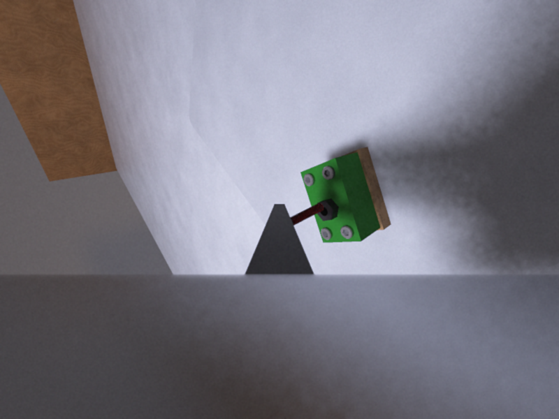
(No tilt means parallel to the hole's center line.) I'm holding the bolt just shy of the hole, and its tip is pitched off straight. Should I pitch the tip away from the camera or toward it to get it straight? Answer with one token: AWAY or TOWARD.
AWAY
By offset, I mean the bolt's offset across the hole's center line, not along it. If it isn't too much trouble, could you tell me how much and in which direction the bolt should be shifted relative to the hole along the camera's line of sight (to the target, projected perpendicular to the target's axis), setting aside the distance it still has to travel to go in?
6 mm away from the camera
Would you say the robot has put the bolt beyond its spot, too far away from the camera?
No
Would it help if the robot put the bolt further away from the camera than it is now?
Yes
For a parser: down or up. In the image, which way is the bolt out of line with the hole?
up
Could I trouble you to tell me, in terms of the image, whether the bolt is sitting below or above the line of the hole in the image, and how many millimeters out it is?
Above, 3 mm
